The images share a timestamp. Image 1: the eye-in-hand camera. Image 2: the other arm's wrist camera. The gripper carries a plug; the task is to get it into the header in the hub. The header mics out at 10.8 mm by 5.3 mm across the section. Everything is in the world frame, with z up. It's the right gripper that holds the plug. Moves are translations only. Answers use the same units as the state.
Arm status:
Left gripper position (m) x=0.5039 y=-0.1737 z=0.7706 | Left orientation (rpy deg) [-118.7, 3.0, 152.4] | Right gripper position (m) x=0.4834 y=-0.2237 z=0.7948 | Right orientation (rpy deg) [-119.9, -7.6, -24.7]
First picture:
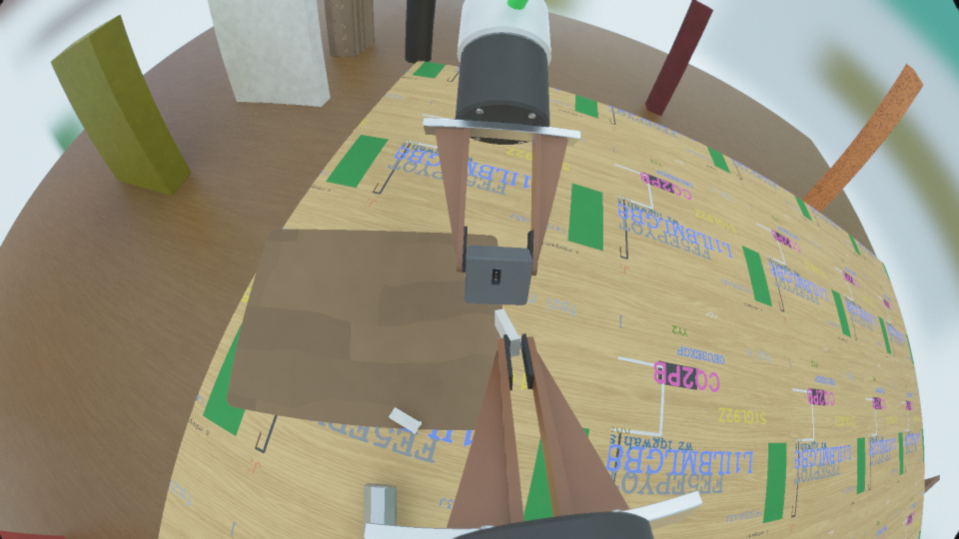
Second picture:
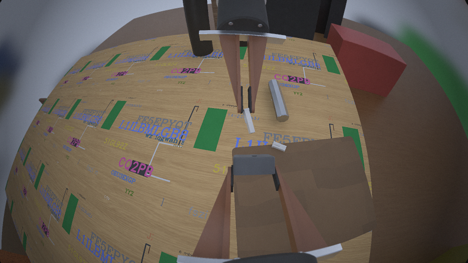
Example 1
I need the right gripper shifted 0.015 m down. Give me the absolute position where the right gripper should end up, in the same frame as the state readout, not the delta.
x=0.4834 y=-0.2237 z=0.7798
